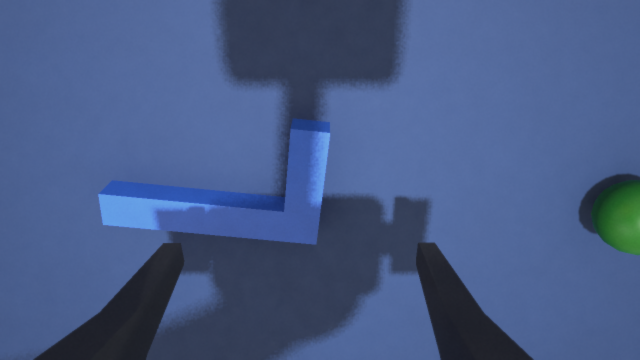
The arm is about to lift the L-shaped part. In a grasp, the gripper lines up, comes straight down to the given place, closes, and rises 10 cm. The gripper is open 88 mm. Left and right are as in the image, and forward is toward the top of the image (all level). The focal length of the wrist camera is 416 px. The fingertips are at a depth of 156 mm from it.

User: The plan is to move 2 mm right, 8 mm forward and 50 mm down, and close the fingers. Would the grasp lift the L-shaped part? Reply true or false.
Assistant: true

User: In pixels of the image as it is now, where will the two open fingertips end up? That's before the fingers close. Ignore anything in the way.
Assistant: [215, 175] and [401, 174]

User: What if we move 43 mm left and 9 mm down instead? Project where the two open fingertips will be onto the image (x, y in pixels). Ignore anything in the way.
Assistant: [82, 237] and [303, 236]

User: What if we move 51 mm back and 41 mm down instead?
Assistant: [221, 282] and [390, 283]

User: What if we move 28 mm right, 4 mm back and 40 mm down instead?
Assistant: [269, 206] and [460, 206]

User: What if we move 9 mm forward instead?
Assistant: [178, 231] and [419, 231]

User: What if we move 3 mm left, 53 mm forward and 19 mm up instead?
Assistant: [123, 138] and [440, 137]

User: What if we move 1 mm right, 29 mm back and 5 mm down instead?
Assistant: [198, 300] and [408, 301]

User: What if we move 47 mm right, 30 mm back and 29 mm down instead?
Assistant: [310, 266] and [498, 267]

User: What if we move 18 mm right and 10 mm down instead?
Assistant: [234, 237] and [456, 237]
